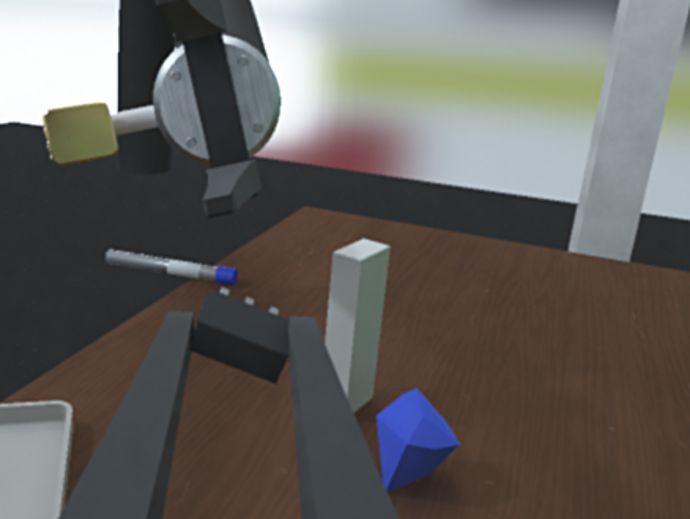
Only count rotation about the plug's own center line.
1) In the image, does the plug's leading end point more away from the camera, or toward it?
away
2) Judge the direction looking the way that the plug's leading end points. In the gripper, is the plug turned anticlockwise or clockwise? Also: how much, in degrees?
clockwise, 18.8°
